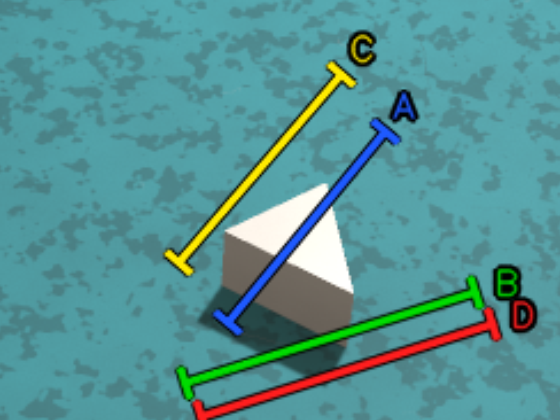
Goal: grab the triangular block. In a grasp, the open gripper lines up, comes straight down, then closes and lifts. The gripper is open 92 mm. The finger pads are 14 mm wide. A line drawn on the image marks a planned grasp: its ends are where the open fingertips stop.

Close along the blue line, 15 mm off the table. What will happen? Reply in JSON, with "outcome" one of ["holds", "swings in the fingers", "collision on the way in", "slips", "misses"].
{"outcome": "holds"}
